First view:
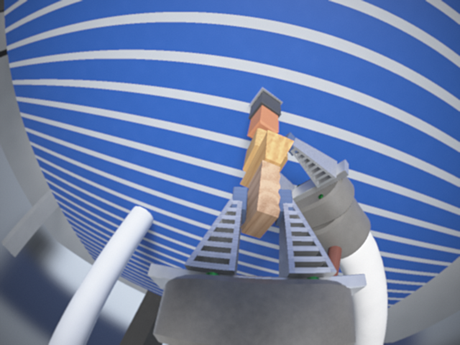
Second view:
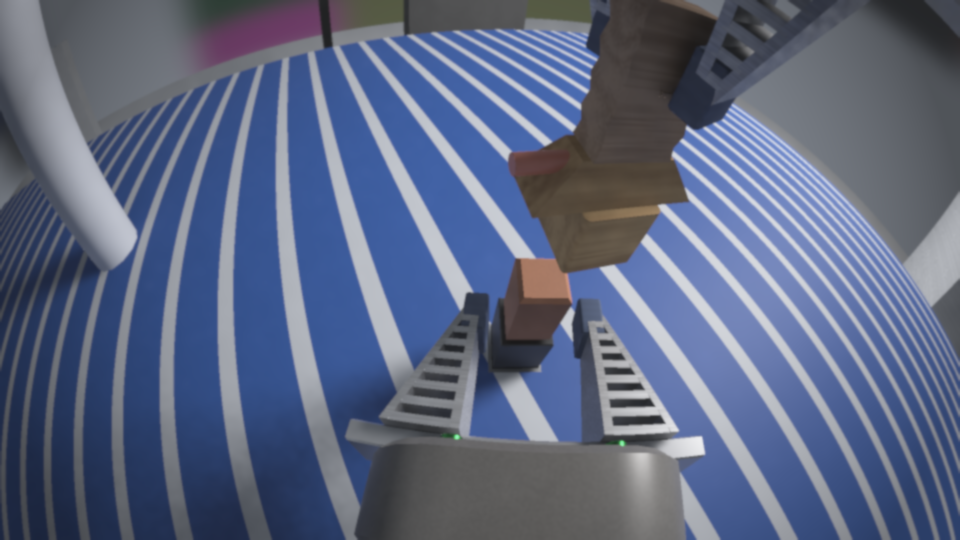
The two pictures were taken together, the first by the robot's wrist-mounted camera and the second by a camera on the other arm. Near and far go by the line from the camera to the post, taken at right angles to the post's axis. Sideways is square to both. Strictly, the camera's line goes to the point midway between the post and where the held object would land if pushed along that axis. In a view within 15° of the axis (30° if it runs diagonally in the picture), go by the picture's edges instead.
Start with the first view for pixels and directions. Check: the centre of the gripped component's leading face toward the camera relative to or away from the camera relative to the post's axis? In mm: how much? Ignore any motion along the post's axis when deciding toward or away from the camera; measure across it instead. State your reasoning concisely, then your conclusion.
The first view: leading end at (266, 145), post at (262, 135)
The second view: leading end at (582, 236), post at (544, 278)
Let g be the gap along the axis, d the offset away from the first view's camera, and s the offset to the right in the first view
s ≈ 3.6 mm
In the first view it looks 7.8 mm out along the axis: 0.5 g + 0.87 d - 0.02 s = 7.8
In the second view it looks 16.3 mm out along the axis: 0.57 g - 0.69 d - 0.44 s = 16.3
Solving: g = 25.0 mm, d = -5.3 mm
Answer: 5.3 mm toward
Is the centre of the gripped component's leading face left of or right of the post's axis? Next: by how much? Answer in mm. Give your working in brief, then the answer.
Leading end at (266, 145), post at (262, 135)
Gap along the axis ≈ 24.9 mm
Pushed straight on, it lands at (267, 129)
Its miss has a component of 4.3 px right
Scale that way ≈ 1.18 px/mm
Offset = 4.3 / 1.18 = 3.6 mm
Answer: 3.6 mm right
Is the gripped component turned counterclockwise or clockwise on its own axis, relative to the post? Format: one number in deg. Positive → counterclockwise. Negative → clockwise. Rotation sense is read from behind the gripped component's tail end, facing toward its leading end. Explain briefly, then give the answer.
Across its leading end, its midline runs from (251, 140) to (280, 151)
Matched to the post, that would run from (253, 137) to (278, 154)
So it's rolled about 13° counterclockwise
Answer: +13
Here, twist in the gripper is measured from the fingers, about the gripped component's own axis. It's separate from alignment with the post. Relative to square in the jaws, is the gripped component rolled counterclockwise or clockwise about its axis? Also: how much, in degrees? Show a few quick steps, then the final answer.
Across its leading end, its midline runs from (251, 140) to (280, 151)
Square in the fingers, that would run from (250, 144) to (282, 147)
So it's rolled about 20° clockwise
Answer: 20° clockwise
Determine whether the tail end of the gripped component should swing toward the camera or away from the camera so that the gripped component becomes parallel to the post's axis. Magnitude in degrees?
0°
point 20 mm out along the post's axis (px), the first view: (261, 147)
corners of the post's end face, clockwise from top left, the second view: (520, 259), (562, 260), (568, 298), (524, 297)
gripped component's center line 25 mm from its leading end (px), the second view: (610, 177)
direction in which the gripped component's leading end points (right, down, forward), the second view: [-0.07, 0.54, 0.84]
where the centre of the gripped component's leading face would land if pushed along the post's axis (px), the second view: (561, 279)
